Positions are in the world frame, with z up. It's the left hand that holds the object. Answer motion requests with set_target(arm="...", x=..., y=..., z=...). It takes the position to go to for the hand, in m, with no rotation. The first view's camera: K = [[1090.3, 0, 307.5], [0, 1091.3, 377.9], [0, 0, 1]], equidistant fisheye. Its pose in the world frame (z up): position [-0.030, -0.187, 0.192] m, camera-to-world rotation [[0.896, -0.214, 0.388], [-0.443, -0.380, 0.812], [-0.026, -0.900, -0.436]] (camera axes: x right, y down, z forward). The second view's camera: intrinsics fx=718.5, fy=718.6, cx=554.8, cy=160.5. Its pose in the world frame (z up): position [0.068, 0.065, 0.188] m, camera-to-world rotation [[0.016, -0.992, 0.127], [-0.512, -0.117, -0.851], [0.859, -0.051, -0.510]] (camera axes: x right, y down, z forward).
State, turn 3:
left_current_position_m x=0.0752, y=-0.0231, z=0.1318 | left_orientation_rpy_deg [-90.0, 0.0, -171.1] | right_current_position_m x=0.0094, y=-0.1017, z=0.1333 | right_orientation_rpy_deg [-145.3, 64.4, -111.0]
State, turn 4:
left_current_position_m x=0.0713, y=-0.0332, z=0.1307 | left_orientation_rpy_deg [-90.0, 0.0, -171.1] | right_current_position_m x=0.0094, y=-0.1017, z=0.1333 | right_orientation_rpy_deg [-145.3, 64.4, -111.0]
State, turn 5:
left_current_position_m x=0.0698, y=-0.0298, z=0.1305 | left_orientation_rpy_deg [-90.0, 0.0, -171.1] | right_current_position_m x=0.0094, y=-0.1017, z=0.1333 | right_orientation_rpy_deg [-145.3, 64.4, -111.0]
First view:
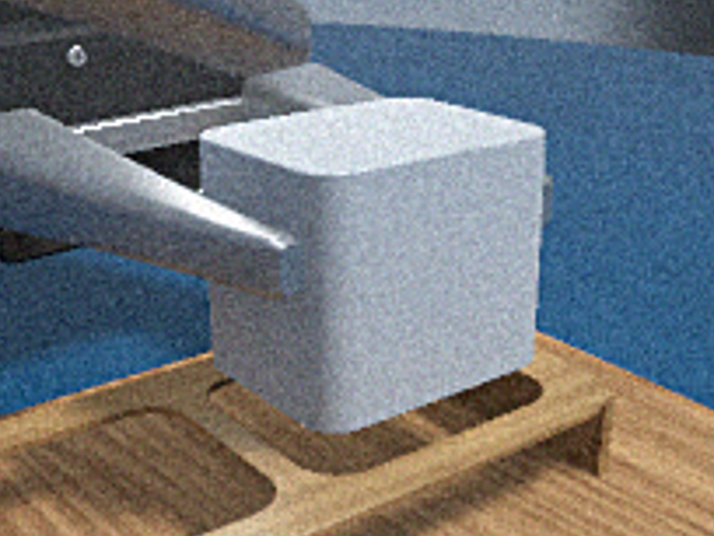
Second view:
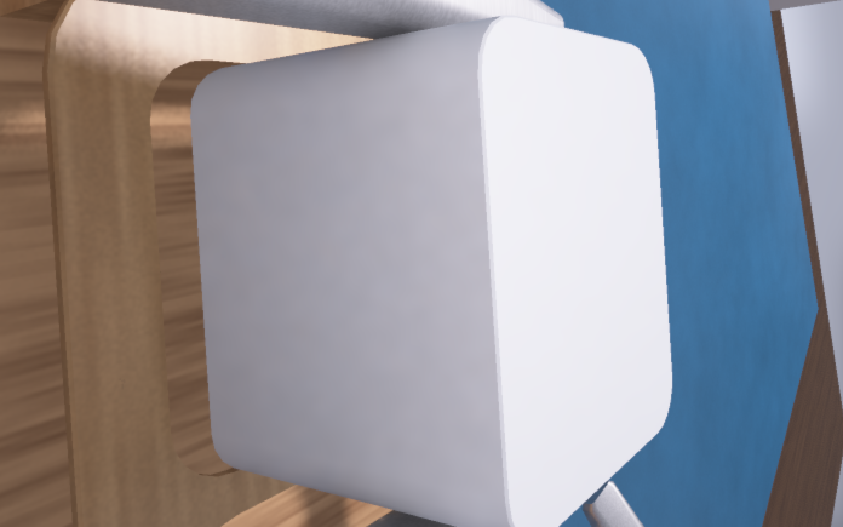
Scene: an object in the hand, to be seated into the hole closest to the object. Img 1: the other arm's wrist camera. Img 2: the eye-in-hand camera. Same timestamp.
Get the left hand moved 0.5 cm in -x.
set_target(arm="left", x=0.0648, y=-0.0298, z=0.1305)
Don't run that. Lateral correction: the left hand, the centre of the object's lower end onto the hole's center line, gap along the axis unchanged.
set_target(arm="left", x=0.0697, y=-0.0307, z=0.1305)
